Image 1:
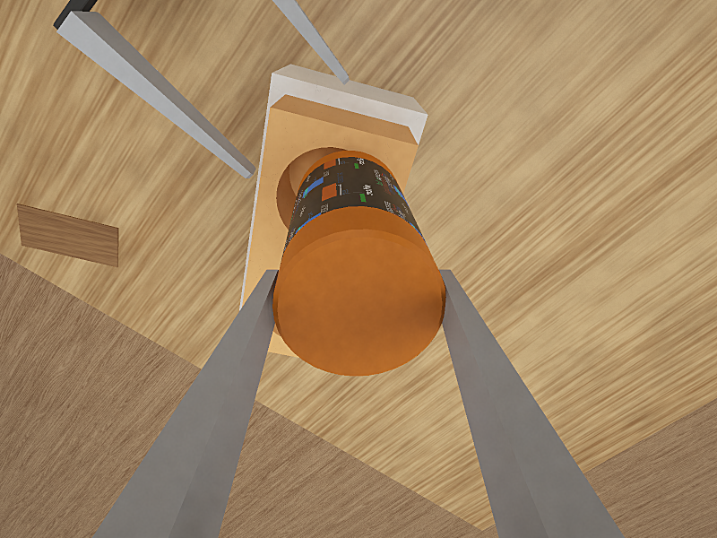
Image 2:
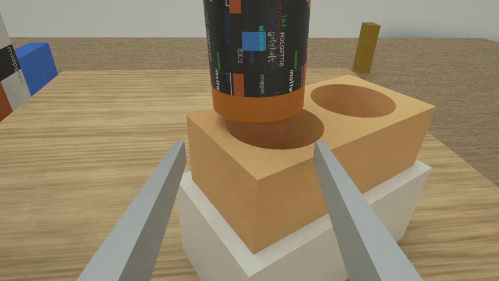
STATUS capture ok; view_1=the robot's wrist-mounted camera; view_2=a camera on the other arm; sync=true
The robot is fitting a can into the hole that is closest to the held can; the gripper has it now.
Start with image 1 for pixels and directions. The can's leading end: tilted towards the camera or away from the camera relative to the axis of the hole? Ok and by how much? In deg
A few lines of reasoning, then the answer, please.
If it were straight, the can would be seen about 20° from end-on
It's seen about 19° from end-on
Its tail end leans 20 - 19 = 1° towards the camera, so its leading end points away from the camera
Final answer: 1° away
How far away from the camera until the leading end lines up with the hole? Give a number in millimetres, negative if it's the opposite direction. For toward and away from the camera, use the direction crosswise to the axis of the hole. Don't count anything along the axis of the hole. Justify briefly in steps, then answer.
Image 1: leading end at (348, 201), hole at (330, 202)
Image 2: leading end at (258, 104), hole at (274, 123)
Let g be the gap along the axis, d the offset away from image 1's camera, and s the offset to the right in image 1
s ≈ 11.5 mm
In image 1 it looks -2.1 mm out along the axis: 0.35 g + 0.94 d - 0.05 s = -2.1
In image 2 it looks 12.0 mm out along the axis: 0.89 g + 0.34 d + 0.31 s = 12.0
Solving: g = 11.8 mm, d = -6.0 mm
Final answer: 6.0
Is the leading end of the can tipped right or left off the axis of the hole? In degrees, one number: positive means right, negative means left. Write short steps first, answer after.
Leading end at (348, 201)
50 mm back along its center line: (352, 233)
If it were straight, that would be at (347, 235)
The difference has a component of 4.9 px right
At about 1.92 px/mm, that's 4.9 / 1.92 = 2.6 mm
Its tail end leans asin(2.6 / 50) = 3° that way, so its leading end points left
Final answer: -3
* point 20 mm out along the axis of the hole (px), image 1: (328, 213)
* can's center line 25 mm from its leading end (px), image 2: (257, 70)
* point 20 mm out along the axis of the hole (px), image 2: (276, 97)
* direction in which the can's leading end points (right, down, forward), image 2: [0.03, 0.86, 0.50]
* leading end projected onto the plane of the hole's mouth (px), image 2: (257, 119)
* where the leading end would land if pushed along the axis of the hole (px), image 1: (349, 195)
